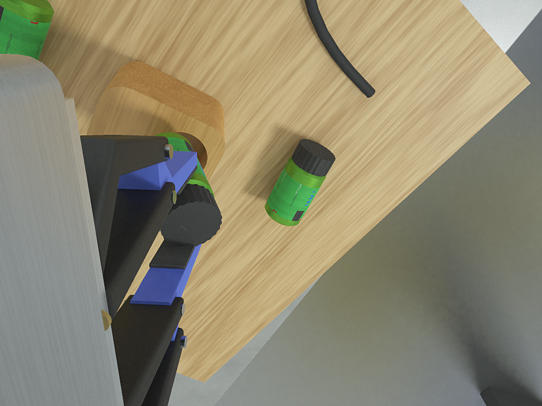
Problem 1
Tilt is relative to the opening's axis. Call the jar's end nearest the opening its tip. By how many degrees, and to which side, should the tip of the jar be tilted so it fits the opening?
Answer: 18° to the right
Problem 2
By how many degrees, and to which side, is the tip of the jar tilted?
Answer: 18° to the left
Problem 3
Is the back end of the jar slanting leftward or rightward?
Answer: It slants rightward.
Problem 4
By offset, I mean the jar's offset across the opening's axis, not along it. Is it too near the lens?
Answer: Yes
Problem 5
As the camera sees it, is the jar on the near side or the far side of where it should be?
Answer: the near side
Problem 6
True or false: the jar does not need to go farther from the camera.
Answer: False
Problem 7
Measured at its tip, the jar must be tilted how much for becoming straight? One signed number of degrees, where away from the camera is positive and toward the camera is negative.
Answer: +3°
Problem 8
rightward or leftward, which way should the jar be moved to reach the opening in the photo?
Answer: rightward
